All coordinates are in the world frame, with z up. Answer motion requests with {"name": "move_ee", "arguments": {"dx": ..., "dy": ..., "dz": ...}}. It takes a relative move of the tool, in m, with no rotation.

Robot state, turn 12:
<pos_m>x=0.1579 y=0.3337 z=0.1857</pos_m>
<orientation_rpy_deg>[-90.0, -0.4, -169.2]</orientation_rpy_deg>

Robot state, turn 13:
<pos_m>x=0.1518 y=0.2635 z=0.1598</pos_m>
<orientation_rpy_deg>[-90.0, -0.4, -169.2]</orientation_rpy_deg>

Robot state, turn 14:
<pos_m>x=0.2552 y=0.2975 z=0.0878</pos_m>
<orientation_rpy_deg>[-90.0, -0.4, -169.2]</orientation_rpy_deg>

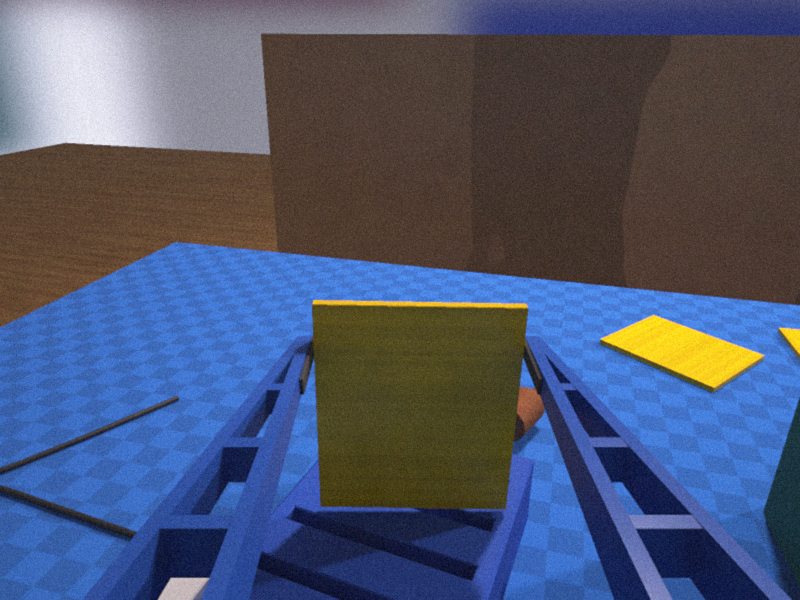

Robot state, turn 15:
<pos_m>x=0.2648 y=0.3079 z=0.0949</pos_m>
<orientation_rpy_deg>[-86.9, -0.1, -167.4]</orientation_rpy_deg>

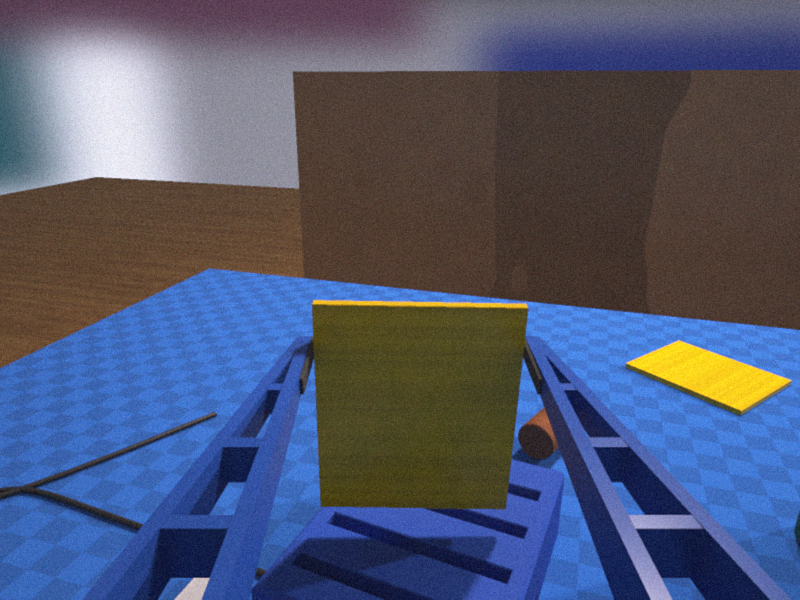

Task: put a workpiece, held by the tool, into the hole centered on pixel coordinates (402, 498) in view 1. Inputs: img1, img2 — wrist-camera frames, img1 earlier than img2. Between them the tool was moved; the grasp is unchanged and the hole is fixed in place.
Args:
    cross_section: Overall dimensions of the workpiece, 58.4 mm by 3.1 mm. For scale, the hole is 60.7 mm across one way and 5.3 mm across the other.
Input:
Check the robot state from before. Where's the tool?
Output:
x=0.2648 y=0.3079 z=0.0949
